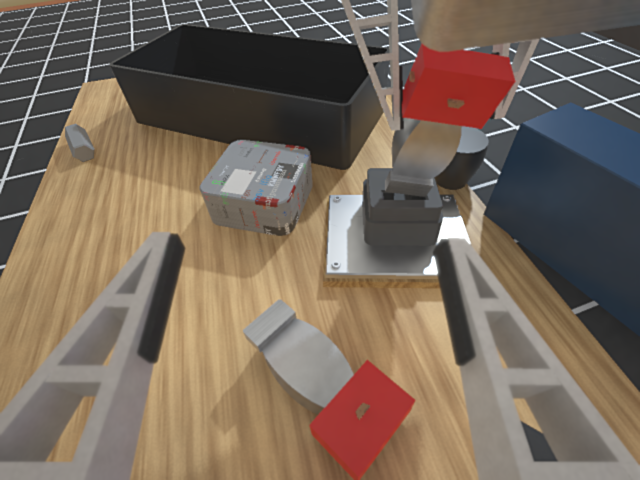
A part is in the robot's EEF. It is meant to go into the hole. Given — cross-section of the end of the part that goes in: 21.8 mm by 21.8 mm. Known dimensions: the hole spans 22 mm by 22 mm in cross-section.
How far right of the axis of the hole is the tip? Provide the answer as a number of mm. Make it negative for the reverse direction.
0.0
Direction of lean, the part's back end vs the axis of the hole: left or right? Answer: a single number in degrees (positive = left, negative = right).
-13.8
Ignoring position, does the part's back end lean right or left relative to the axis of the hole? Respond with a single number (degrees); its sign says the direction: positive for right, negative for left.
13.8
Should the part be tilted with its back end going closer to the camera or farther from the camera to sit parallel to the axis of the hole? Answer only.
farther
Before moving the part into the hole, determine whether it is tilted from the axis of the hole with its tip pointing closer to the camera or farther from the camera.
farther
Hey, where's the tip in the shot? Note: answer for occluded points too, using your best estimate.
(403, 178)
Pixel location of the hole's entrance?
(402, 186)
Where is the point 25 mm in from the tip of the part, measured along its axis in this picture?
(421, 146)
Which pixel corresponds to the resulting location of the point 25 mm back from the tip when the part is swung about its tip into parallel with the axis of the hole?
(410, 135)
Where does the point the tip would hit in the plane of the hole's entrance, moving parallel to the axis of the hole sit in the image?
(402, 186)
